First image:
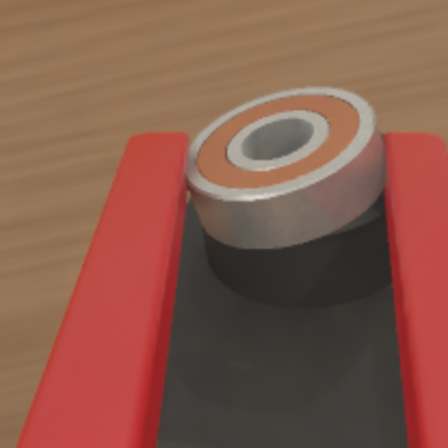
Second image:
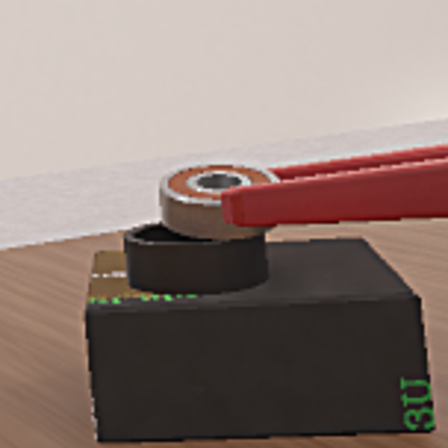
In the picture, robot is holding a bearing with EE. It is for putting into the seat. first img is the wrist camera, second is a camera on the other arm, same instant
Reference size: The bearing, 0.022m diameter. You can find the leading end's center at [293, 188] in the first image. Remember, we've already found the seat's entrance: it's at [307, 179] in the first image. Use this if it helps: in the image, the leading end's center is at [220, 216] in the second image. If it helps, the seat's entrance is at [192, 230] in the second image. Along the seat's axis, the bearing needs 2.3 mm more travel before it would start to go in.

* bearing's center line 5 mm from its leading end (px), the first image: [281, 151]
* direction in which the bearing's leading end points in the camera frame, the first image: [0.27, 0.83, 0.49]
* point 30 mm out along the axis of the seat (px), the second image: [176, 67]
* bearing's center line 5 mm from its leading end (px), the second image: [219, 190]
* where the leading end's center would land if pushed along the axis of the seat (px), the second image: [222, 229]
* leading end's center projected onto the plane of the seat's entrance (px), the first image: [295, 205]
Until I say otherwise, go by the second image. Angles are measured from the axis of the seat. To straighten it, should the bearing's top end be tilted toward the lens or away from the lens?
Away from the lens, 11.0 degrees.
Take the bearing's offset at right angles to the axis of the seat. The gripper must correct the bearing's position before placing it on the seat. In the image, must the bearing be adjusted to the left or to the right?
To the left
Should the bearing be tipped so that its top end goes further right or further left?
left
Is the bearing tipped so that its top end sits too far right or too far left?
right
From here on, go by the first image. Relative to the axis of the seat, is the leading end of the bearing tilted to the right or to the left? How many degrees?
right, 11.0 deg
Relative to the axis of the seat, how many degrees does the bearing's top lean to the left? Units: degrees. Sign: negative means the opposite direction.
11.0
